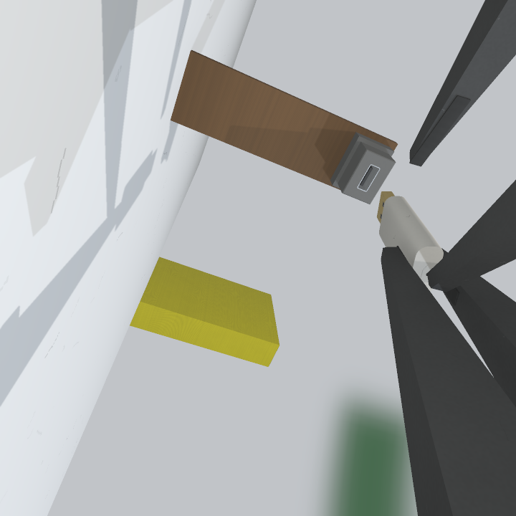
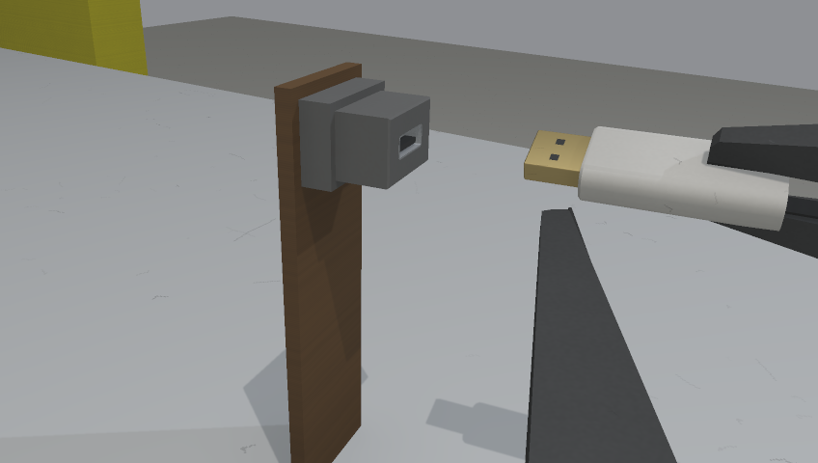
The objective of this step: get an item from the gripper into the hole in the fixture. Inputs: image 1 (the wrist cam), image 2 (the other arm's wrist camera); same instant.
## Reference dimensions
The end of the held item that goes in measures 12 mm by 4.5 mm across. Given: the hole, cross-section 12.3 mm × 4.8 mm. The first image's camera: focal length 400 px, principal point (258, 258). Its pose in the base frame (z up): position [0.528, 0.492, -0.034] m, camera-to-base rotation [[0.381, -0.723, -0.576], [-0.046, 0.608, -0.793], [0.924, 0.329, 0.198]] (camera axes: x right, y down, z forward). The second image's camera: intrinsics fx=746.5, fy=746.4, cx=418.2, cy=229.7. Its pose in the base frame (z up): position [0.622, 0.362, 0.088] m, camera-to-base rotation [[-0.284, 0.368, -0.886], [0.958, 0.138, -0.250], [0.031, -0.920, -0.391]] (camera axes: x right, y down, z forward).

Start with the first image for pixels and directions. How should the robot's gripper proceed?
Roll the item 22° clockwise, as seen from its tail end. Shift the item 1.2 mm toward the top of the picture. Then push it straight in.
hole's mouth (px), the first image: (368, 178)
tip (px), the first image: (384, 204)
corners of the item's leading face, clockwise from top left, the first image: (381, 191), (392, 191), (387, 217), (376, 217)
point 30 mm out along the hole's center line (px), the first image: (385, 204)
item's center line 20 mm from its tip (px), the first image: (397, 226)
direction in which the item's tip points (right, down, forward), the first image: [0.01, -0.53, 0.85]
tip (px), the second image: (530, 154)
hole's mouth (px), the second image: (410, 141)
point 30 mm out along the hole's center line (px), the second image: (540, 160)
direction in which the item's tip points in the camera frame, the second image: [-0.93, -0.17, 0.34]
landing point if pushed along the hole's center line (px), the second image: (412, 136)
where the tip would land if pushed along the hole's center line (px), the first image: (368, 180)
